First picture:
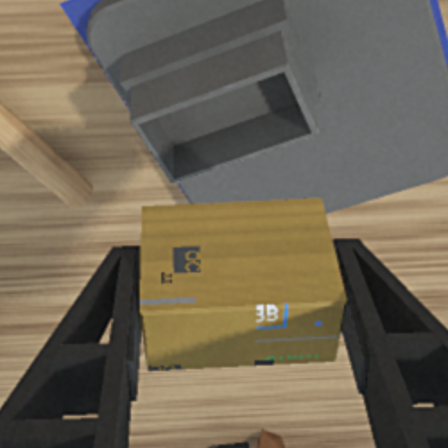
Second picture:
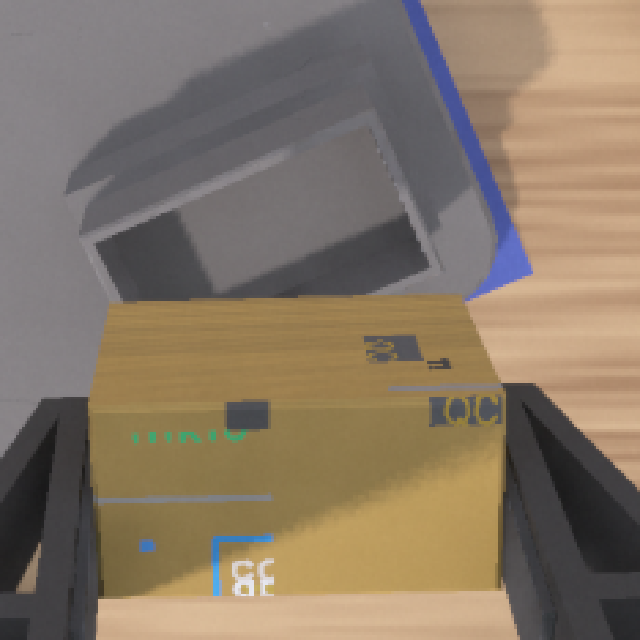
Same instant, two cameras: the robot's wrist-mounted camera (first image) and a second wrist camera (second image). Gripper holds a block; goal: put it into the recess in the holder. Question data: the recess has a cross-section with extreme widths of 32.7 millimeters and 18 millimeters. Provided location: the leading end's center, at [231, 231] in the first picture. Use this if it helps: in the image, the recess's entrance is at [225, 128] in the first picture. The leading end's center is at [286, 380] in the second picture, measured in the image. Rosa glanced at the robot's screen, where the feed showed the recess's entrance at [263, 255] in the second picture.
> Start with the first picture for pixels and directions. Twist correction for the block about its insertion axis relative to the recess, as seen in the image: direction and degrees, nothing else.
counterclockwise 22.6°
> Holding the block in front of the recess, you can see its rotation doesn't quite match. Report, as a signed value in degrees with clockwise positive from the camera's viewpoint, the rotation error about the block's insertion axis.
+22.6 degrees
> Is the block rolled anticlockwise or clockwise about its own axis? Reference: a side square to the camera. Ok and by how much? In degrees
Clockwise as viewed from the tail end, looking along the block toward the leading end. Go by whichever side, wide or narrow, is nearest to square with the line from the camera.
4.5 deg clockwise
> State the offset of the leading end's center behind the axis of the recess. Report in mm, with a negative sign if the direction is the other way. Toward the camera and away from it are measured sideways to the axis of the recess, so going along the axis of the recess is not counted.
-1.6
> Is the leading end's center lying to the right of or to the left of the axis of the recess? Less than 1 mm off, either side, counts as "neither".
neither
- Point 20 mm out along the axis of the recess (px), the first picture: [231, 196]
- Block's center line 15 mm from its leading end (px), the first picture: [238, 300]
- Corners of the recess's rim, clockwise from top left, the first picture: [137, 124], [284, 71], [312, 133], [174, 179]
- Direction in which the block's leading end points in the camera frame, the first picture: [-0.04, -0.64, 0.76]
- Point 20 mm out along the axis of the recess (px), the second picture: [272, 323]
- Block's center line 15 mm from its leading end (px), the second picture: [293, 457]
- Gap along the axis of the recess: 30.1 mm
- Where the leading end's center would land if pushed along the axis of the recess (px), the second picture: [268, 268]
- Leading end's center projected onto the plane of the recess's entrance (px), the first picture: [222, 123]
